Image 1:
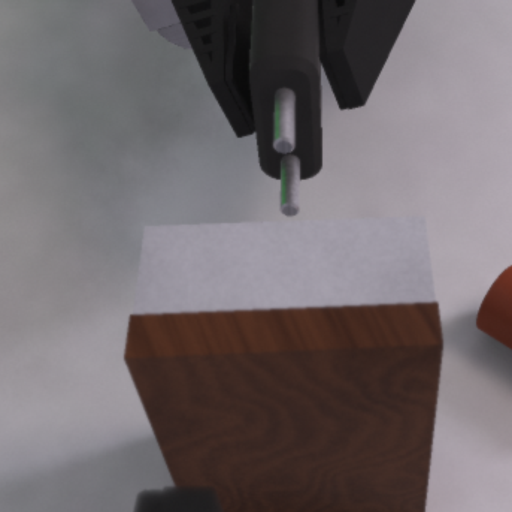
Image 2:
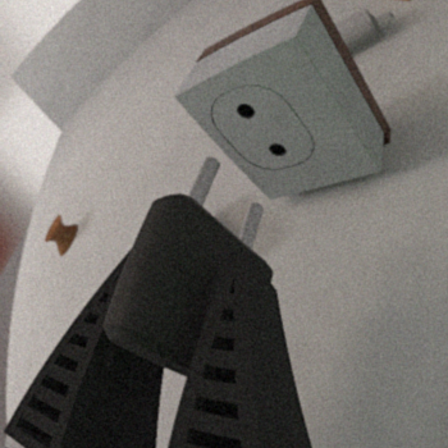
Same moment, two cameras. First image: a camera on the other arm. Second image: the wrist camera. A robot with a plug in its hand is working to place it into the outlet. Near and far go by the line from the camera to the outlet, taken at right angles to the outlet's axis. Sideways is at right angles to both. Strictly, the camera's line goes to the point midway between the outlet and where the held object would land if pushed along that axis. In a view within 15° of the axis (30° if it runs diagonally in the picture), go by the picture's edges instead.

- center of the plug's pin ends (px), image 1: (287, 180)
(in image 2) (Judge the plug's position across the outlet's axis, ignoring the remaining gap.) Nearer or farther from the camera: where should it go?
farther
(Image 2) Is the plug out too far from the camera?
No
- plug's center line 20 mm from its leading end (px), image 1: (287, 117)
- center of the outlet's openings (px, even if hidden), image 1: (318, 310)
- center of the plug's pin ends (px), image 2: (235, 185)
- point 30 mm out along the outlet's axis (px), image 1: (315, 204)
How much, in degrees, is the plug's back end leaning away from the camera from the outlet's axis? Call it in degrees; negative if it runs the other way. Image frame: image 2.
-1
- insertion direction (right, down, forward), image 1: [0.07, 0.81, -0.58]
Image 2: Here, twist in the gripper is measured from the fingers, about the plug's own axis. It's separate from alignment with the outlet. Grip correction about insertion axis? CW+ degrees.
+17°
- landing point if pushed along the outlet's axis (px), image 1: (286, 288)
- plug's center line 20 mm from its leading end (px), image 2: (212, 250)
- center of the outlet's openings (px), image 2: (262, 131)
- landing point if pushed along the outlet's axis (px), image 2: (263, 110)
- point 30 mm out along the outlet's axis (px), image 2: (236, 204)
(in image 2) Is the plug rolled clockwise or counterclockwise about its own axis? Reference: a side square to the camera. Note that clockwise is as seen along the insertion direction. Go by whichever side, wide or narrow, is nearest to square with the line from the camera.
clockwise
